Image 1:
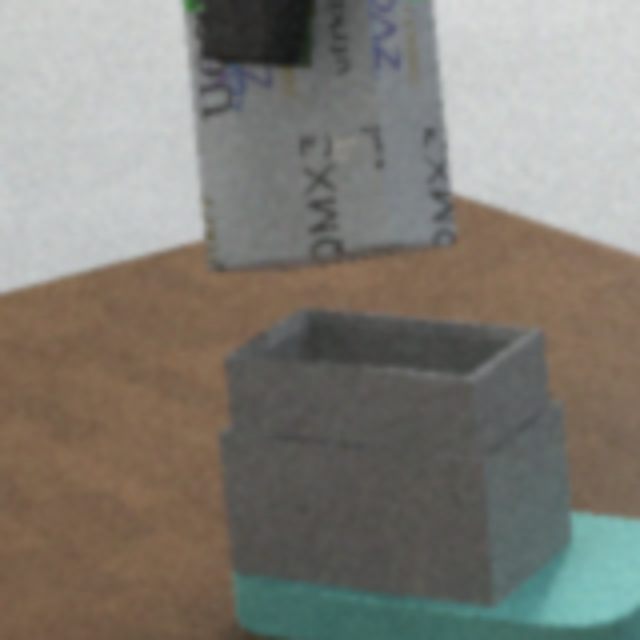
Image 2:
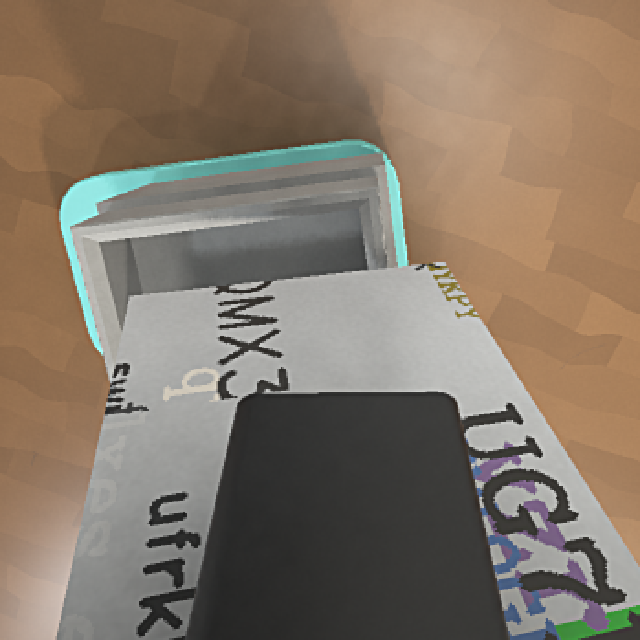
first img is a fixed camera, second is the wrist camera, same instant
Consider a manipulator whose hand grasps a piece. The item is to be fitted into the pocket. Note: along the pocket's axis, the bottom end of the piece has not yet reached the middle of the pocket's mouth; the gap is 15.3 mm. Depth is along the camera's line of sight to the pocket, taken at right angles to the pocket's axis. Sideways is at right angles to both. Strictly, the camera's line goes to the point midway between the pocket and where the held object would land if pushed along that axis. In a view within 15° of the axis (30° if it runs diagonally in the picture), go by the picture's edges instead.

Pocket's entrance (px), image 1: [383, 341]
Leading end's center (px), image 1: [331, 259]
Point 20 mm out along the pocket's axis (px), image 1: [375, 247]
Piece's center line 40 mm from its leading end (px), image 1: [313, 65]
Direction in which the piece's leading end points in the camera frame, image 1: [0.10, 0.99, -0.05]
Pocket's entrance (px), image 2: [237, 291]
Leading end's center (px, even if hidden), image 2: [297, 332]
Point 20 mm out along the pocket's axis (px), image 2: [208, 332]
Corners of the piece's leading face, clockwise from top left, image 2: [138, 296], [436, 264], [427, 361], [162, 399]
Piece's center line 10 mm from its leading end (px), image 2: [306, 374]
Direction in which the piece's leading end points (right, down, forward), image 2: [-0.22, -0.50, 0.84]
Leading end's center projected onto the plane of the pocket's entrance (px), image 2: [307, 301]
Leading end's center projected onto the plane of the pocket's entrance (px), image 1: [338, 330]
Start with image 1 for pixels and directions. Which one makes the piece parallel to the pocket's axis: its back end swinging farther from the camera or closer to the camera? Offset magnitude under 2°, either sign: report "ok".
Closer
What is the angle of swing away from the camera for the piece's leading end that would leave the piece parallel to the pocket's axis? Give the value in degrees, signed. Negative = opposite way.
21
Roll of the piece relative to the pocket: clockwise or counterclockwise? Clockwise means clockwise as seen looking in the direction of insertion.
Clockwise
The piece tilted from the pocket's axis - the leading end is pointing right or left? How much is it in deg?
0°
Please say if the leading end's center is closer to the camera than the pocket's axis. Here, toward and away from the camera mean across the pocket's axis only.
No
